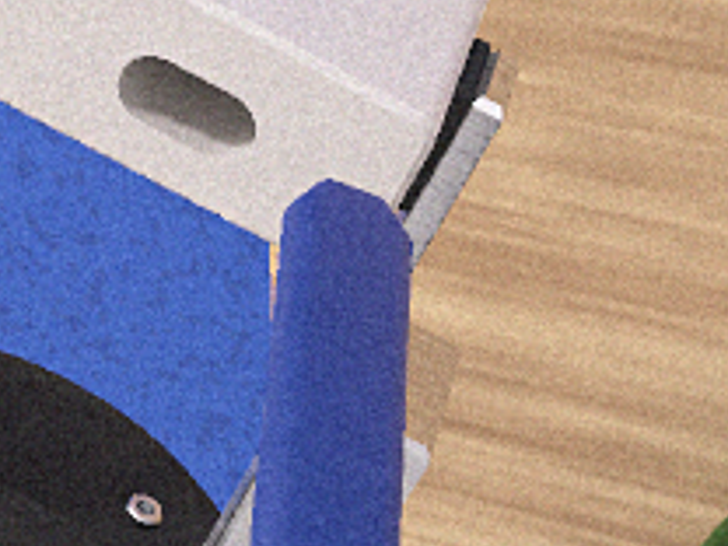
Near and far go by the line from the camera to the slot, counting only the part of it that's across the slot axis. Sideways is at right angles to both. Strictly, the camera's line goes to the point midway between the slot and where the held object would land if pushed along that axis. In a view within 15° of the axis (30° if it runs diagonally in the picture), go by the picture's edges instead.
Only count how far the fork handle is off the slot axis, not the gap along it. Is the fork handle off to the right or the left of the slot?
It's off to the right.
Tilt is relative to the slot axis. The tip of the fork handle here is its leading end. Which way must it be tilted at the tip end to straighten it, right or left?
right
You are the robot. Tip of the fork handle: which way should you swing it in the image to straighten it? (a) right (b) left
a
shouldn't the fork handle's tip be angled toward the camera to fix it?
no
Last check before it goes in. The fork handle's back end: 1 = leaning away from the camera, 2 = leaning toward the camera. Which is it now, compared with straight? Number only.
1
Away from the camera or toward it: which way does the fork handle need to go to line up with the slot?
away
